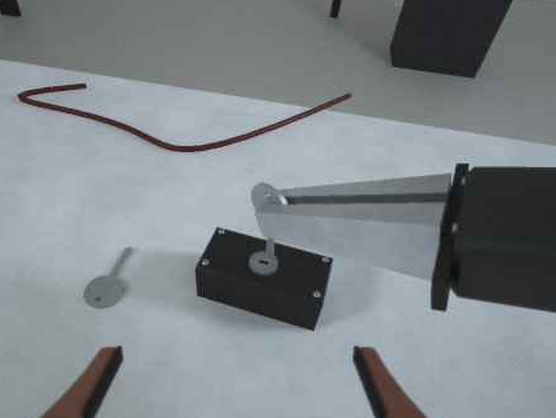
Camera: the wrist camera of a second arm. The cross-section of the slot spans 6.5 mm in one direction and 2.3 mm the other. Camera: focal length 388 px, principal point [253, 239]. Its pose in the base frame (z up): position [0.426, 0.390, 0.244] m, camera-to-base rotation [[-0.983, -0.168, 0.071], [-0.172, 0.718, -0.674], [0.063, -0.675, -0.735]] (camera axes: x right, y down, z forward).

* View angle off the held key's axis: 40°
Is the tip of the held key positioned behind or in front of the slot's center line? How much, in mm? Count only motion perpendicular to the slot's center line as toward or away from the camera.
0.7 mm in front
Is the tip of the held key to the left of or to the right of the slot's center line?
Right
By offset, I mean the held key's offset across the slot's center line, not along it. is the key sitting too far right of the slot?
yes
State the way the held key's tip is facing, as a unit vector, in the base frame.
[-0.09, -0.02, -1.00]
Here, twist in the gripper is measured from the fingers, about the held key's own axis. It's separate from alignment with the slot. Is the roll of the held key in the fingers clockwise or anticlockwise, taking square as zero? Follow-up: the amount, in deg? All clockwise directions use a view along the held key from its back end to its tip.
Hard to tell from this view: probably between 55° clockwise and 12° clockwise. A closer look or another angle would help.
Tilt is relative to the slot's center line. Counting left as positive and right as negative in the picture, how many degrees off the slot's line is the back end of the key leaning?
5°
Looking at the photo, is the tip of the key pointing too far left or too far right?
It's pointing too far right.
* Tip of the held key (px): [270, 255]
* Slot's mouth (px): [263, 262]
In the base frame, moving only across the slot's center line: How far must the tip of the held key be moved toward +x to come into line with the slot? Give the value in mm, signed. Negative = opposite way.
3.6
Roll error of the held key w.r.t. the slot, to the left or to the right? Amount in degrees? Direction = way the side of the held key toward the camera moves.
Unclear from this view: probably between 34° left and 9° right. I'd look again from closer, or from another side.
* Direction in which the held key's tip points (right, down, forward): [0.03, 0.68, 0.74]
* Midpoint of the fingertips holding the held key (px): [264, 212]
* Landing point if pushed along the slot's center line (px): [268, 263]
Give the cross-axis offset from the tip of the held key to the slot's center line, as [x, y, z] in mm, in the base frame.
[3.6, -0.6, 0.0]
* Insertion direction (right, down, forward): [-0.06, 0.67, 0.74]
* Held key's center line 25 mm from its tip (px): [269, 229]
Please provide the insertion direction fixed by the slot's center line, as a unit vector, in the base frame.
[0.00, 0.00, -1.00]
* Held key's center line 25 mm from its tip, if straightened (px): [273, 229]
